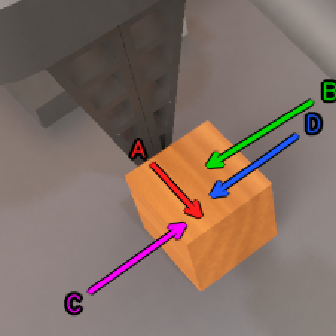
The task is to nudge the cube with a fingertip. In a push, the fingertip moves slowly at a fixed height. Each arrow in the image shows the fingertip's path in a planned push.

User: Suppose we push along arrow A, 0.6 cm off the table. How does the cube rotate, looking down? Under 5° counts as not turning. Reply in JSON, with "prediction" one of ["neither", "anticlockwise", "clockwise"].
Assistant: {"prediction": "neither"}
